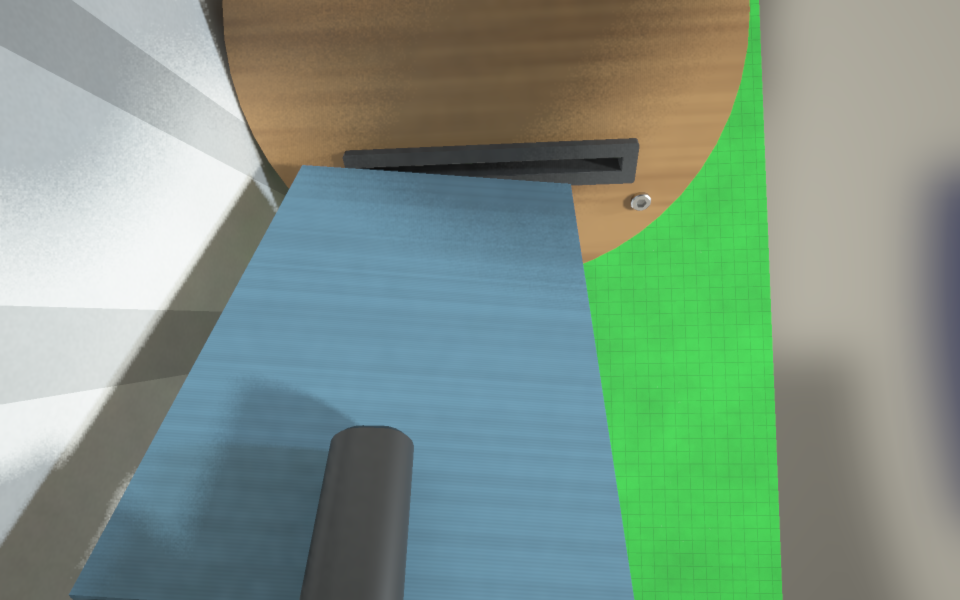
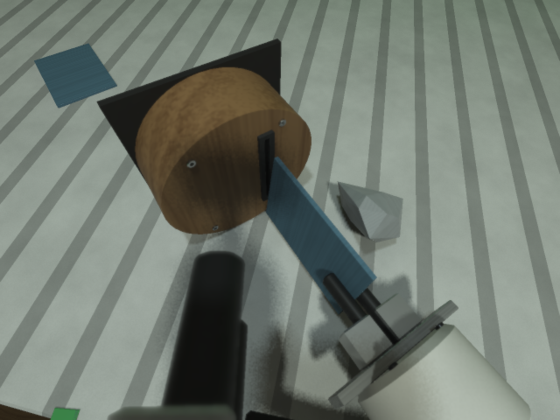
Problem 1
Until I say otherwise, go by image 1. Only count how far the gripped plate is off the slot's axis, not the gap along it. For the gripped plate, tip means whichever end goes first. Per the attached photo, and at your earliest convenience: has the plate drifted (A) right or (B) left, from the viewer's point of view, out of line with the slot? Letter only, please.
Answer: B
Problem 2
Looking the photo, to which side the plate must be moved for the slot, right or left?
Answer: Right
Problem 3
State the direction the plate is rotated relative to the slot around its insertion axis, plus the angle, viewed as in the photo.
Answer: clockwise, 7°
